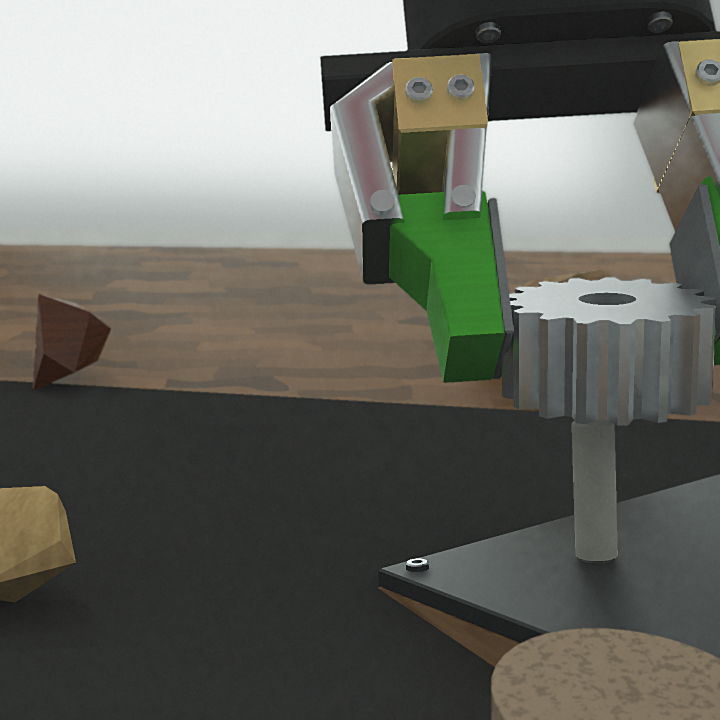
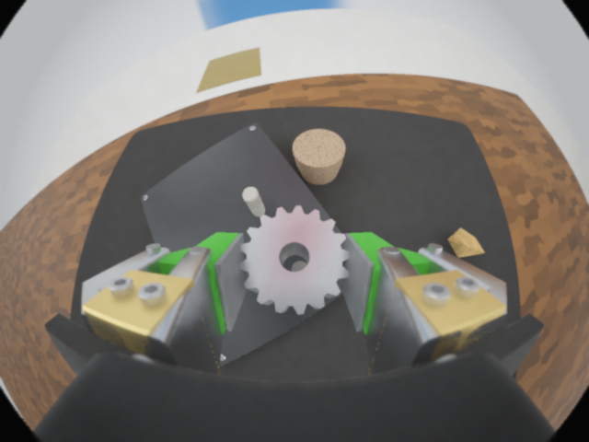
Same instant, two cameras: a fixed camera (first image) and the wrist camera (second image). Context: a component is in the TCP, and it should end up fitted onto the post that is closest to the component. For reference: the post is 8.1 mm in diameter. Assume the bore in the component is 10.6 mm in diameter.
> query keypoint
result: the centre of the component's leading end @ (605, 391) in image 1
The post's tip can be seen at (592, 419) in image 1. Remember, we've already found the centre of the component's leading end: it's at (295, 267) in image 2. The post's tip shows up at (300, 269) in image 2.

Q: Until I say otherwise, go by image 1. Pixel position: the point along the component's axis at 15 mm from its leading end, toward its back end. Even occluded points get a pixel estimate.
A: (606, 315)
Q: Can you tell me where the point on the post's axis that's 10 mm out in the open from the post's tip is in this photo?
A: (591, 367)
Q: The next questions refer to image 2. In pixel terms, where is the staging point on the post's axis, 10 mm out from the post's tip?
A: (301, 268)
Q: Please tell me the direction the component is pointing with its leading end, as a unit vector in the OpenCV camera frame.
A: [0.02, 0.44, 0.90]
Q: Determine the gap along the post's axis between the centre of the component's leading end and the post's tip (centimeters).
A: 0.54 cm
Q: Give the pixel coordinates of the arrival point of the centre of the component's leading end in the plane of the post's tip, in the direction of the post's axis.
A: (295, 267)
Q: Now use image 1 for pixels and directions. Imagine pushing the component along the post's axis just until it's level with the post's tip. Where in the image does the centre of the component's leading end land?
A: (605, 419)
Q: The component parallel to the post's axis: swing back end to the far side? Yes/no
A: yes
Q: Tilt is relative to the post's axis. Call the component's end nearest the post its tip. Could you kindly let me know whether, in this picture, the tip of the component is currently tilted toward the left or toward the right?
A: The tip is tilted toward the left.
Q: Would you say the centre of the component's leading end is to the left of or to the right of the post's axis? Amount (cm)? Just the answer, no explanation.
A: right, 0.24 cm
